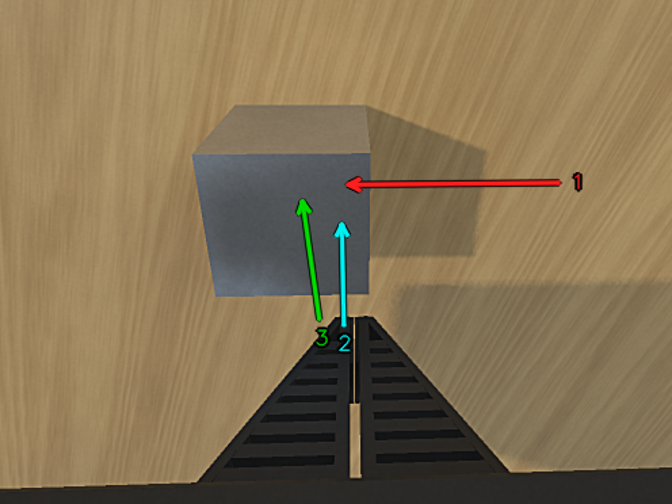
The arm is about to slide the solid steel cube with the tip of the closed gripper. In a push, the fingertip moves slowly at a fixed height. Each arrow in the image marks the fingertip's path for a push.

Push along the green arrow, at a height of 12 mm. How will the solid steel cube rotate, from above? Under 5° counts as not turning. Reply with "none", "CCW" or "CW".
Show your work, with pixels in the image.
The push goes from [319, 319] to [302, 201].
In the image, it goes mostly up.
The center of mass is at [296, 192]. Projected to the push's height, it's at [299, 184].
The push's line passes through the center of mass.
Pushing up, through the center of mass, slides it with almost no turn.
Answer: none
